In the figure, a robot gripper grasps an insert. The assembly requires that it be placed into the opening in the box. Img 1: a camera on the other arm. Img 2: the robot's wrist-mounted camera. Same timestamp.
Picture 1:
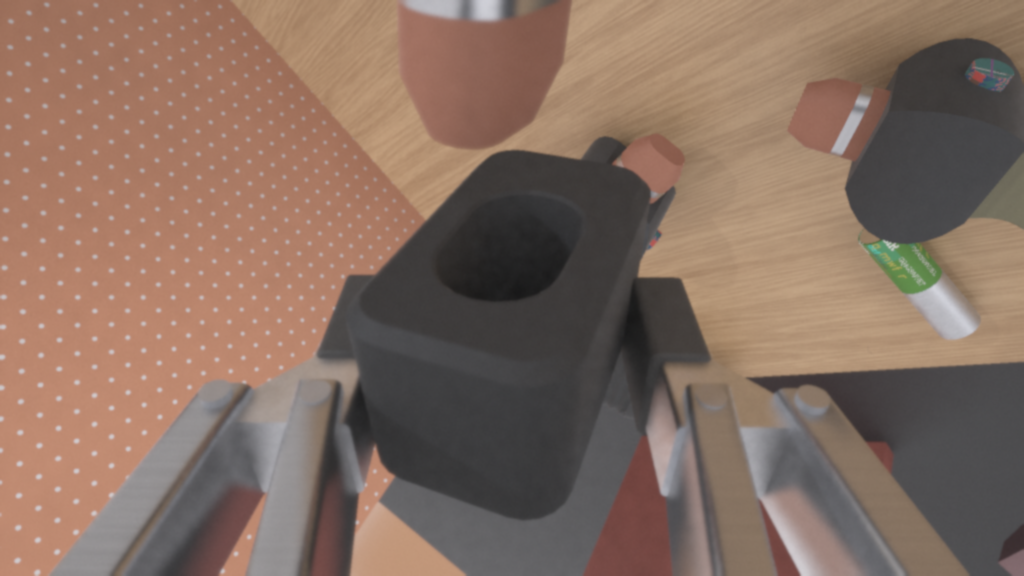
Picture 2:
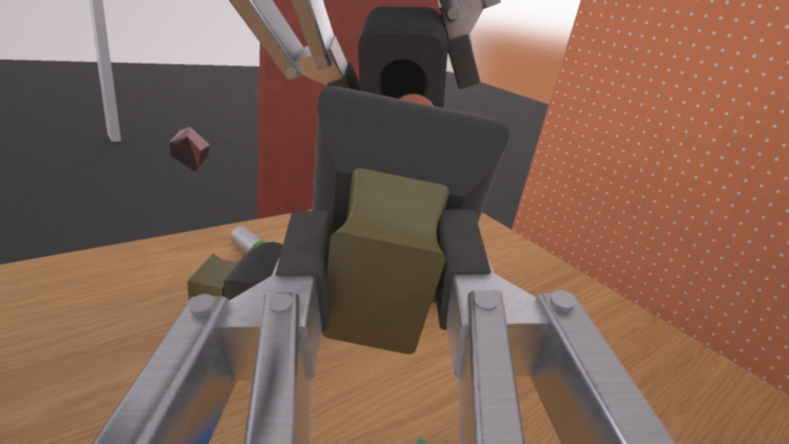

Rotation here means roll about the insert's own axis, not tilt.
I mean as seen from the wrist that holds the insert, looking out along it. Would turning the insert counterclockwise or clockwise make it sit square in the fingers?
counterclockwise
